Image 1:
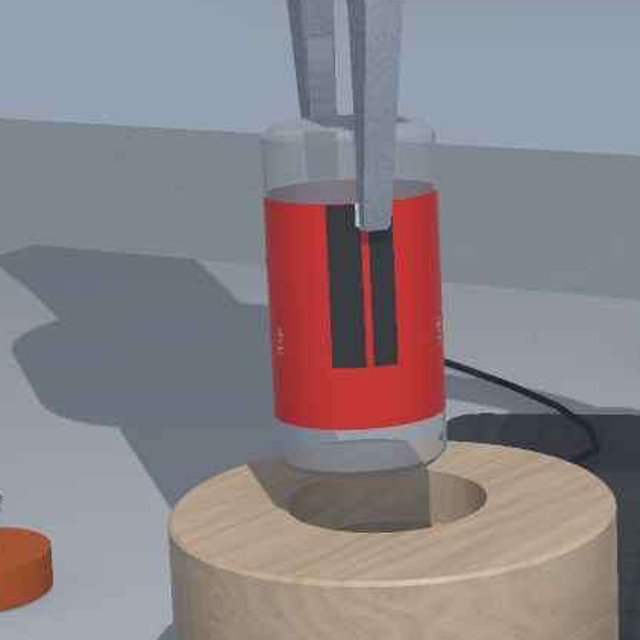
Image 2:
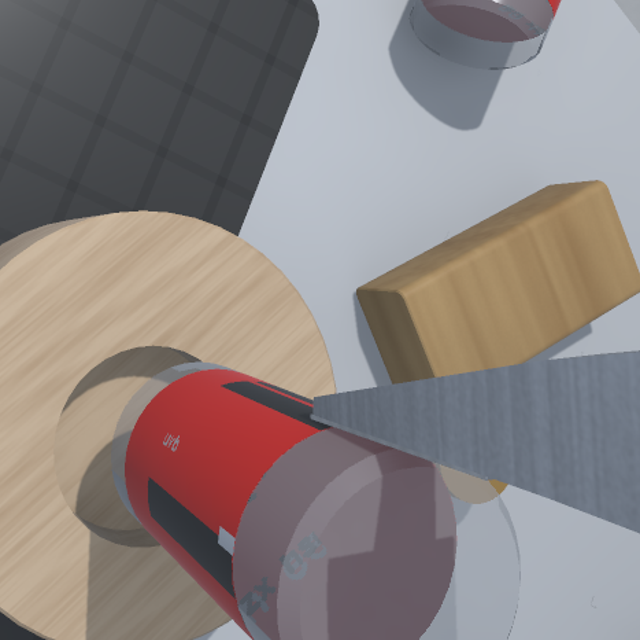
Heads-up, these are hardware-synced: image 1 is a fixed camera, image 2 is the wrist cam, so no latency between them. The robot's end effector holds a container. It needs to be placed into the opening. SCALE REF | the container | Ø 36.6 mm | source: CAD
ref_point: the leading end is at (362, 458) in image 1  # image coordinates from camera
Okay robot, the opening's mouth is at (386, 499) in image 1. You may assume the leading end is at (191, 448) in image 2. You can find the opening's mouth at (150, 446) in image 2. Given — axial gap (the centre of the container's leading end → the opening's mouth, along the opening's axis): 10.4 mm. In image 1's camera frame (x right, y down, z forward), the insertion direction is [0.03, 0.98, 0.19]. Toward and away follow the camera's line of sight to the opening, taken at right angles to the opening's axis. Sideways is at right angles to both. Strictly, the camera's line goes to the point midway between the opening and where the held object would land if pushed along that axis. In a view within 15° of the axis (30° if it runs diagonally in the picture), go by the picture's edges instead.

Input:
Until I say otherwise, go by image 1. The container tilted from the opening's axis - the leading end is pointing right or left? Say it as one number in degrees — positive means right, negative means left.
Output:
0.2
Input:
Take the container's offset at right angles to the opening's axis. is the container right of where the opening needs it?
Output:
no
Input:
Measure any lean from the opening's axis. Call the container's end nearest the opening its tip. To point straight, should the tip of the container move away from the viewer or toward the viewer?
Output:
away
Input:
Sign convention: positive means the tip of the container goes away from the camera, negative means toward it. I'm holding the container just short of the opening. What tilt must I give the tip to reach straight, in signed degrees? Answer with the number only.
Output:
2.2
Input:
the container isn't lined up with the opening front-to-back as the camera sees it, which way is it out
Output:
forward, toward the camera
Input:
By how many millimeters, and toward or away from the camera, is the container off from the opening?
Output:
2.6 mm toward the camera.
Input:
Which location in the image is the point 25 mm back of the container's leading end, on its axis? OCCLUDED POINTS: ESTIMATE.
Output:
(357, 344)
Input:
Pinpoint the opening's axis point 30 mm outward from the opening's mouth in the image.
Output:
(381, 365)
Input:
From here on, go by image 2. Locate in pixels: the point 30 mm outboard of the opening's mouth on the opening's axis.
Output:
(206, 481)
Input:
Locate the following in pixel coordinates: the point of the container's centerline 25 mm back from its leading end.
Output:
(245, 483)
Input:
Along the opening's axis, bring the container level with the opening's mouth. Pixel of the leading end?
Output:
(173, 437)
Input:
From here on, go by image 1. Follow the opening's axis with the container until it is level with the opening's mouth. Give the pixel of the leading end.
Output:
(364, 504)
